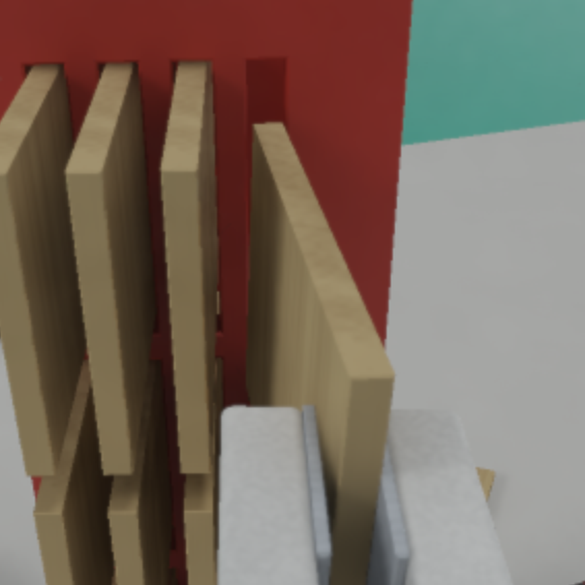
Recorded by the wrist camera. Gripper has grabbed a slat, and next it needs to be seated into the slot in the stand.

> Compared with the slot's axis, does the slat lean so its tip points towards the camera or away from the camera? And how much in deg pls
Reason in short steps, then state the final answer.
Tip at [262, 263]
50 mm back along its center line: [327, 480]
If it were straight, that would be at [272, 480]
The difference has a component of 4.3 px away from the camera
At about 7.83 px/mm, that's 4.3 / 7.83 = 0.5 mm
Its back end leans asin(0.5 / 50) = 1° that way, so its tip points towards the camera
So: towards, 1°
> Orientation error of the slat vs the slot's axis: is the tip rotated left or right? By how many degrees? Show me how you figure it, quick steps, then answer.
Tip at [262, 263]
50 mm back along its center line: [327, 480]
If it were straight, that would be at [272, 480]
The difference has a component of 54.8 px right
At about 9.94 px/mm, that's 54.8 / 9.94 = 5.5 mm
Its back end leans asin(5.5 / 50) = 6° that way, so its tip points left
So: left, 6°
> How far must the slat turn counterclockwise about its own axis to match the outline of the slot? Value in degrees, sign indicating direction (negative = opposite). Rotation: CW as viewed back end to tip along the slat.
+2
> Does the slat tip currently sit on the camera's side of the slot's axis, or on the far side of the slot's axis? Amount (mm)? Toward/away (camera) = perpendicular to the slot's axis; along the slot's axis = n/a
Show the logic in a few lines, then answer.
Tip at [262, 263], slot at [266, 208]
Gap along the axis ≈ 7.5 mm
Pushed straight in, it lands at [261, 240]
Its miss has a component of 32.3 px away from the camera
Scale that way ≈ 6.47 px/mm
Offset = 32.3 / 6.47 = 5.0 mm
So: far side, 5.0 mm
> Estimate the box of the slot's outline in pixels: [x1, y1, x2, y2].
[246, 59, 286, 332]
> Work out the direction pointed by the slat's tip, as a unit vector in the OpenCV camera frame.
[-0.11, -0.60, 0.80]
